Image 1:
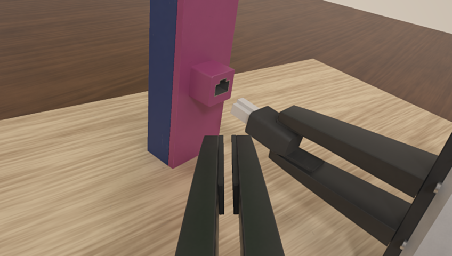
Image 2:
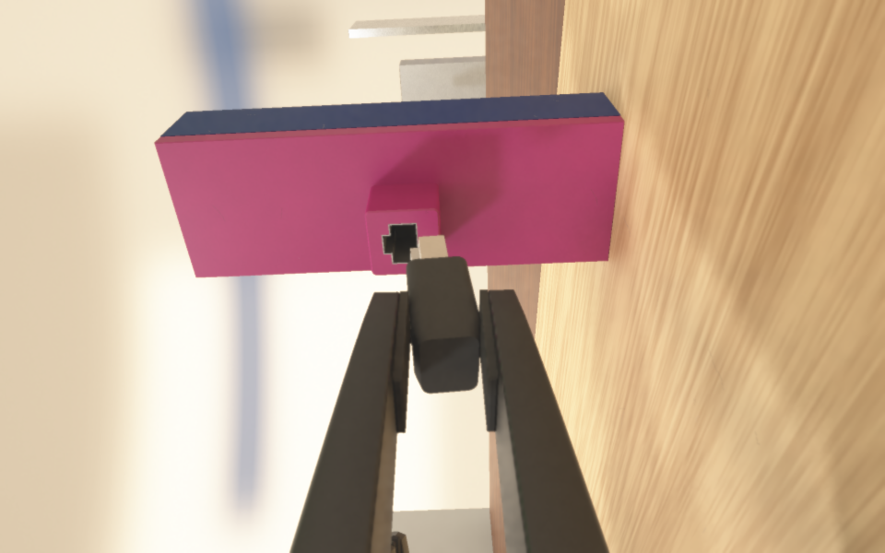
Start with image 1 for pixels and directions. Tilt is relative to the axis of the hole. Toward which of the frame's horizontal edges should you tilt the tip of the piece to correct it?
Toward the bottom edge

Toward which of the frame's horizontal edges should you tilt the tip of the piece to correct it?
Toward the bottom edge

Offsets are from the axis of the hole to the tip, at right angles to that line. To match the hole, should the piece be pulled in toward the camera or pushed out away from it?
Pulled in

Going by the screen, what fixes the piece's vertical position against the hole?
Bring it higher

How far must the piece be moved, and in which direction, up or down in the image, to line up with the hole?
5.2 mm up

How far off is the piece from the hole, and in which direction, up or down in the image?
5.2 mm down
